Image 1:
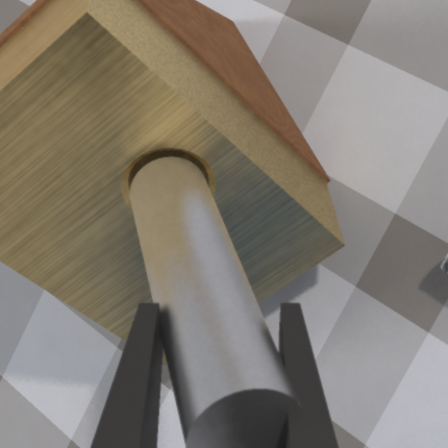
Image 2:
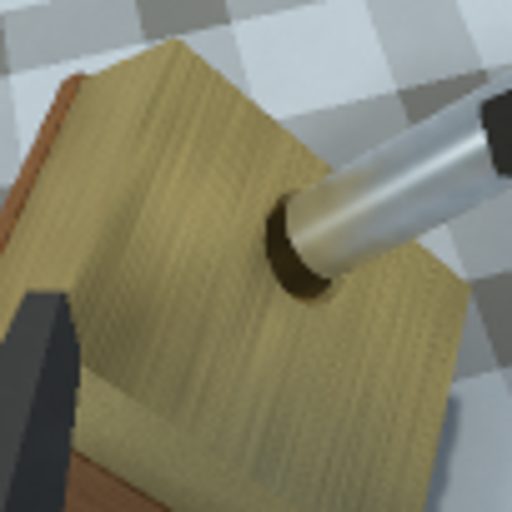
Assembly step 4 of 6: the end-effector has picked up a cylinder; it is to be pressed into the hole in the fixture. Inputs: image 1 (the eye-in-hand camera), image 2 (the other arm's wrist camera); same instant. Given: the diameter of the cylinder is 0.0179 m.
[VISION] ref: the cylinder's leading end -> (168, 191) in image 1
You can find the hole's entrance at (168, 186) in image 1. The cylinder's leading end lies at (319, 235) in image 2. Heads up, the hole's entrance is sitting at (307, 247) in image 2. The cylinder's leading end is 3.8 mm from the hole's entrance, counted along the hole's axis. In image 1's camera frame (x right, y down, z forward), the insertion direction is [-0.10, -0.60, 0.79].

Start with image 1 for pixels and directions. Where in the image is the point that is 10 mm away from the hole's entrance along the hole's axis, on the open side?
(169, 214)
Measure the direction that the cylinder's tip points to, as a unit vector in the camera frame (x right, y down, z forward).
[-0.23, -0.44, 0.87]
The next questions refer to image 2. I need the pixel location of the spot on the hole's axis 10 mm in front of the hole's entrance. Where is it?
(345, 236)
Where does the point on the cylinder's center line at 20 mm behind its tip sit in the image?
(399, 191)
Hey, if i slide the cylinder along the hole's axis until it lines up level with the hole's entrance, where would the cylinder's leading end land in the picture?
(304, 239)
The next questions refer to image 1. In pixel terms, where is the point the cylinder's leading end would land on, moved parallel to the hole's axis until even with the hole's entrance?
(168, 181)
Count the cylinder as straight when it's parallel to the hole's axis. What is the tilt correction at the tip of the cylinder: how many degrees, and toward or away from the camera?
10° toward the camera
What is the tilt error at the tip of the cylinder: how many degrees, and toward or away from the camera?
10° away from the camera
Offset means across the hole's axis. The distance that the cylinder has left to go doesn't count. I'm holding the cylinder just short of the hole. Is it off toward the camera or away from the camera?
It's off toward the camera.
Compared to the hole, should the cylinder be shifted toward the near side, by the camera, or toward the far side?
Toward the far side, 1.5 mm.
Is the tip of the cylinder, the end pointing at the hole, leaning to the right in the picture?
No
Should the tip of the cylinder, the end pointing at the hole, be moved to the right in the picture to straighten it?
Yes
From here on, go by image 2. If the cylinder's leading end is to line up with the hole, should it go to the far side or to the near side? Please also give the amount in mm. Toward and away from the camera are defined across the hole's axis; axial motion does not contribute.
0.2 mm to the far side
